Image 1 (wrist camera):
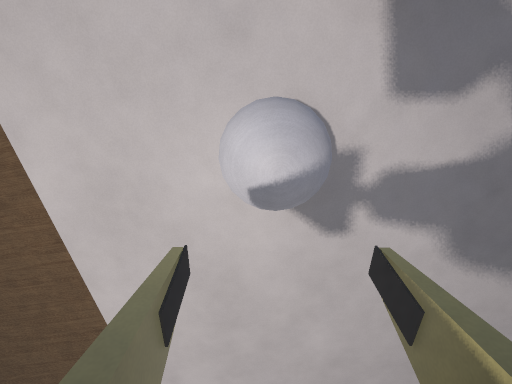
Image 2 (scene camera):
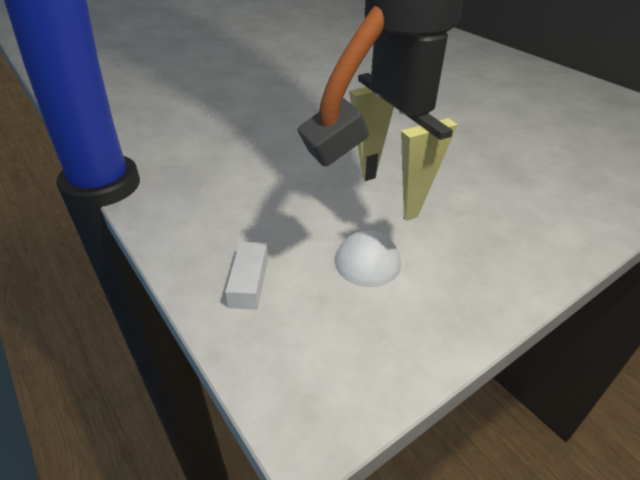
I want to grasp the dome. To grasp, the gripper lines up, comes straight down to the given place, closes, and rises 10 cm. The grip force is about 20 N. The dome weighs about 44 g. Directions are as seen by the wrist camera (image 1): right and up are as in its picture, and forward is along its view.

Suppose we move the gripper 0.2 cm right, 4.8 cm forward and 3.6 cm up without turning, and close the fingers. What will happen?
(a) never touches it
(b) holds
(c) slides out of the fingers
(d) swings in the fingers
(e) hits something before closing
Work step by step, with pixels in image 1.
Open fingertips: (216, 165) and (335, 166)
Their height above the table: 2.0 cm
Way in: clear.
The fingers overlap it by 1.3 cm from their tips.
They meet a corner or a slope.
That's too steep for friction to hold.
Answer: c
